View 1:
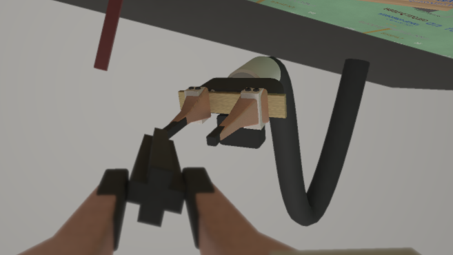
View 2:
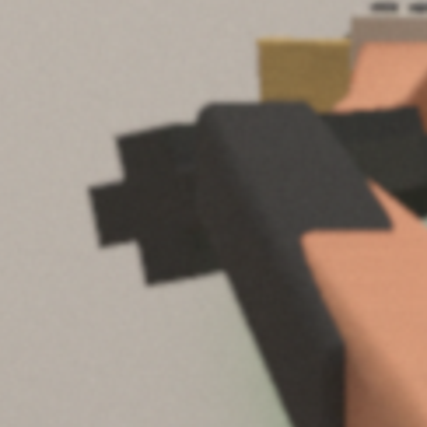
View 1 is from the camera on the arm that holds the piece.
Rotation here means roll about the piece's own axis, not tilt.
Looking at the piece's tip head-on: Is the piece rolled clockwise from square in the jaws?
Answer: no
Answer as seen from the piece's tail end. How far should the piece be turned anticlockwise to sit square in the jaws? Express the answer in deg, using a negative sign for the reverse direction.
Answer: 14
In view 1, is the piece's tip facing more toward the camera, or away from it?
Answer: away
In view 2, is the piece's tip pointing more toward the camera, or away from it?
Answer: toward
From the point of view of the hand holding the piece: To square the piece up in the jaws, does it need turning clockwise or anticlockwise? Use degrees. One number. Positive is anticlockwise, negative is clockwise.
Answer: 14
